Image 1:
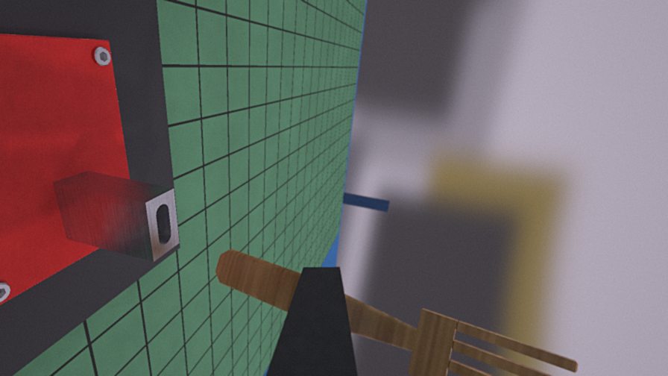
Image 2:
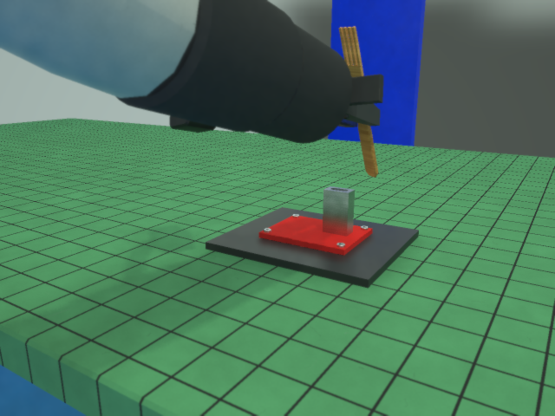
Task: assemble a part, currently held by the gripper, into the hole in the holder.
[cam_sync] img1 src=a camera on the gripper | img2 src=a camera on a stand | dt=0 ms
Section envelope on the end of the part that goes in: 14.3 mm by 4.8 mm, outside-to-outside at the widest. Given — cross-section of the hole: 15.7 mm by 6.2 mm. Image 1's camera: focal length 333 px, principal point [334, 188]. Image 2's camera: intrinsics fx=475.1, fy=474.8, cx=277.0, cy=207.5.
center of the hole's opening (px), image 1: [163, 224]
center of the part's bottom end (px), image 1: [220, 263]
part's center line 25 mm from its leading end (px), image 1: [266, 281]
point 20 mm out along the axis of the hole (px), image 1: [214, 236]
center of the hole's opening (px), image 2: [339, 189]
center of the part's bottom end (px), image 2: [372, 175]
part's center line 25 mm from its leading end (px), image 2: [367, 148]
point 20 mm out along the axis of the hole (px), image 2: [340, 166]
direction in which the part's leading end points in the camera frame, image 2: [0.24, 0.87, 0.44]
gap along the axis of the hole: 11.8 mm
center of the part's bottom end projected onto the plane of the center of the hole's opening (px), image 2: [371, 189]
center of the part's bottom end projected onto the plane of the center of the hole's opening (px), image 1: [195, 257]
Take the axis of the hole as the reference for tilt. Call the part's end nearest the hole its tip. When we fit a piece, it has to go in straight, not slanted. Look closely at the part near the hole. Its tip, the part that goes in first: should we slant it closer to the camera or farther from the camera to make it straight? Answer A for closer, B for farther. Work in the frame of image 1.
A
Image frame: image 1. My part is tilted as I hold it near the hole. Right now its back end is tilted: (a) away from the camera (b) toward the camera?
b
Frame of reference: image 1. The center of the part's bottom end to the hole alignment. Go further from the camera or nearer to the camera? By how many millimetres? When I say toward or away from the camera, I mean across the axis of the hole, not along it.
nearer, 26.2 mm
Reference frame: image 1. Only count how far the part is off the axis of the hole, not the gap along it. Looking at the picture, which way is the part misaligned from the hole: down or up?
Down
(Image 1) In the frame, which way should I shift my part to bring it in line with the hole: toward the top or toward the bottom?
top
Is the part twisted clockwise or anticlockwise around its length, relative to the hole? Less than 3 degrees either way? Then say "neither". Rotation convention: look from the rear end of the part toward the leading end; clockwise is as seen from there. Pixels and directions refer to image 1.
clockwise
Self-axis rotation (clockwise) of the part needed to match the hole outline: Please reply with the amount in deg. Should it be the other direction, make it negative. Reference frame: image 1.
-31
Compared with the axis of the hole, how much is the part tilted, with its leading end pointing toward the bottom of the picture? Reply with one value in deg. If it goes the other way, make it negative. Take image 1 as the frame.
-5
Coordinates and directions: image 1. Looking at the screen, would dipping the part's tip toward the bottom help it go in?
Yes
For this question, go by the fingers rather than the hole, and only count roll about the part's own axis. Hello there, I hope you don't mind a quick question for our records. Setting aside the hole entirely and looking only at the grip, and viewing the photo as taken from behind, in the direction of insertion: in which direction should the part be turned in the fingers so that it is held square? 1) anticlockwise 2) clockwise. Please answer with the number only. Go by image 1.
1
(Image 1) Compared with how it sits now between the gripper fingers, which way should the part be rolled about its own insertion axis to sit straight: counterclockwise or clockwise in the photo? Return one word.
counterclockwise
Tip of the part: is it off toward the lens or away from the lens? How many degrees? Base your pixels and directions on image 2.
Away from the lens, 13°
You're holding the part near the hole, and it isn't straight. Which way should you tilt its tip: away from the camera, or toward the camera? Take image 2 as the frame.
toward
